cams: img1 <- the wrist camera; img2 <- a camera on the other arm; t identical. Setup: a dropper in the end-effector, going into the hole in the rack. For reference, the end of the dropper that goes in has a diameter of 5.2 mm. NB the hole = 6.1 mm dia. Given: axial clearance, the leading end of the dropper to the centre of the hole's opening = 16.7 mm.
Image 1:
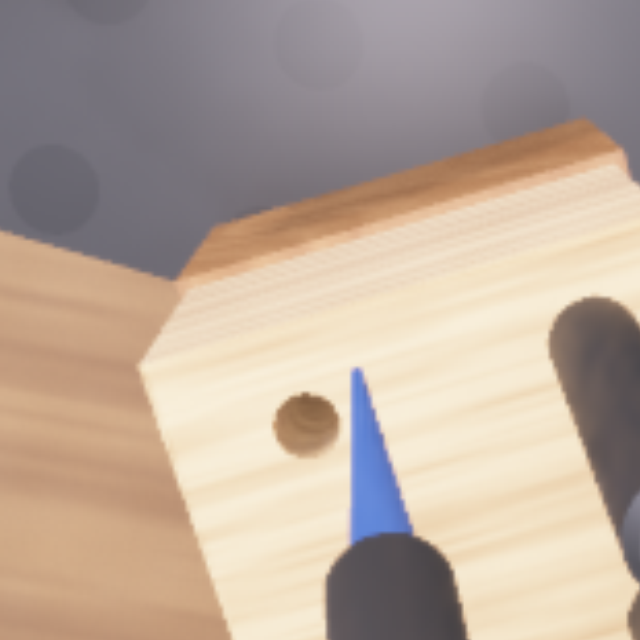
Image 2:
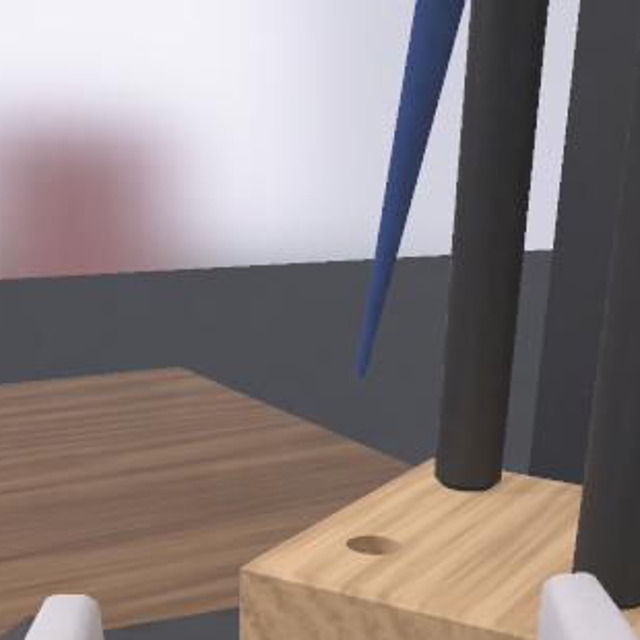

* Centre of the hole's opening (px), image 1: (307, 426)
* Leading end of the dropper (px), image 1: (357, 373)
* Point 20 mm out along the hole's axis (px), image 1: (296, 477)
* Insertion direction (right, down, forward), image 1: [-0.07, -0.27, 0.96]
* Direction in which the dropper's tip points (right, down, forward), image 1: [-0.13, -0.41, 0.90]
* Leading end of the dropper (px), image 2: (359, 376)
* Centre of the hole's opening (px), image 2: (373, 545)
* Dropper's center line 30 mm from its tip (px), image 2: (421, 91)
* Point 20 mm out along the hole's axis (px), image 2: (384, 364)
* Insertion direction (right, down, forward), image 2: [-0.04, 0.92, 0.40]
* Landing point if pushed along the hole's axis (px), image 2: (352, 517)
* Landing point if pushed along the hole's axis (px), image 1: (361, 339)
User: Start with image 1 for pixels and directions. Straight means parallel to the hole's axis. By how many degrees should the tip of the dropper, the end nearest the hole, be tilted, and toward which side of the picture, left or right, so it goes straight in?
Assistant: 4° to the right
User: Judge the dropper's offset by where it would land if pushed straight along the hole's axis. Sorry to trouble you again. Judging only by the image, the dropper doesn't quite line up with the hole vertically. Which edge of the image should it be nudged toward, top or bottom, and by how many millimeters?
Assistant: Bottom, 7.9 mm
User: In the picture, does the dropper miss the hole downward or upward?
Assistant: It misses upward in the picture.
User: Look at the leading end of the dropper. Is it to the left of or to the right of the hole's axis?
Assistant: Right
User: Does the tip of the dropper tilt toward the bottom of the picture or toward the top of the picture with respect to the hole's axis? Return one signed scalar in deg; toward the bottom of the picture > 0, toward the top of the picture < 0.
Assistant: -9
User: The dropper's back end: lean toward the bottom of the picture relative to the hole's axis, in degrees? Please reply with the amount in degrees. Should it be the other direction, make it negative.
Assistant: 9
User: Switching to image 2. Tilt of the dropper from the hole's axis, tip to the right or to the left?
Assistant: Left
